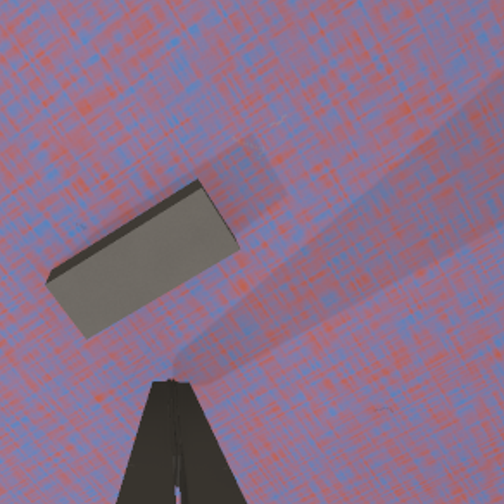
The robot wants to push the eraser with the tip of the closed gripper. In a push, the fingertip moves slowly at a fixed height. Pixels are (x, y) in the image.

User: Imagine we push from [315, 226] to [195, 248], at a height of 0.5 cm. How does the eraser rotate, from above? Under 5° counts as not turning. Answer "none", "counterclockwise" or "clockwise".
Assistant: none
